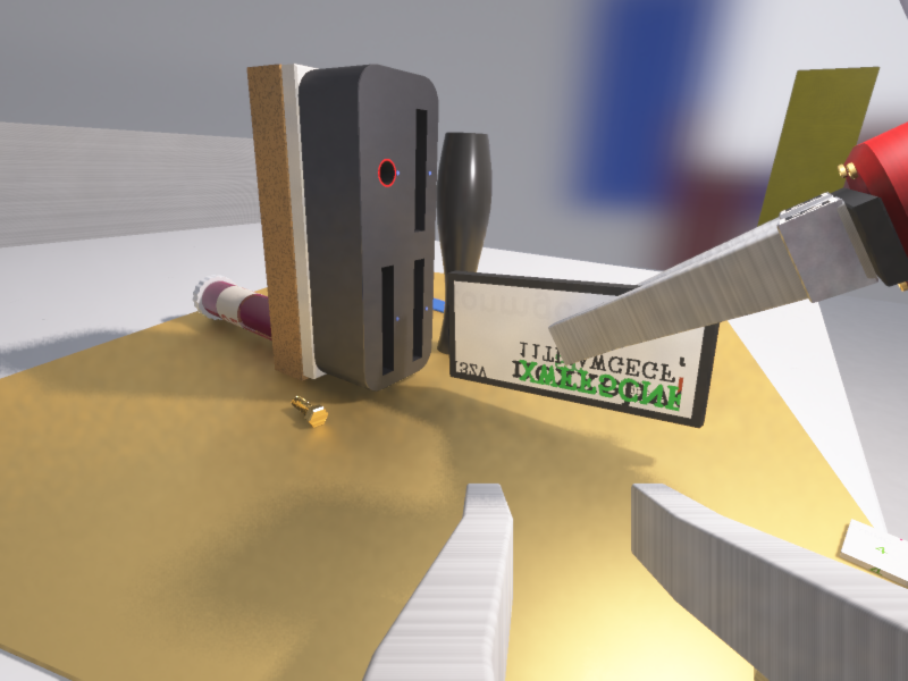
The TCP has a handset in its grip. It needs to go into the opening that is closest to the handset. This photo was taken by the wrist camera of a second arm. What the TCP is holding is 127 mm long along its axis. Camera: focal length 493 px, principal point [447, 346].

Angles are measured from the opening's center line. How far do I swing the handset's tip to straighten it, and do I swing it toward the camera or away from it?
1.6°, away from the camera
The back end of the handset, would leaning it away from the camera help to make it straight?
No
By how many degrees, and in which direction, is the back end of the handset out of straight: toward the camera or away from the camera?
1.6°, away from the camera
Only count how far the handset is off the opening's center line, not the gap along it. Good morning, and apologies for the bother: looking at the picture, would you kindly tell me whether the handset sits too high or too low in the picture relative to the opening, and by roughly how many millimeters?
Too low, by 3 mm
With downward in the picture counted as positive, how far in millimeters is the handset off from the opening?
+3 mm
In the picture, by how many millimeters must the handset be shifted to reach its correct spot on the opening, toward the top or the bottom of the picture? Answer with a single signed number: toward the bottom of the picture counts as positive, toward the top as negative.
-3 mm
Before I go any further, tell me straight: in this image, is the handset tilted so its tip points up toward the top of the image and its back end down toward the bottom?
No
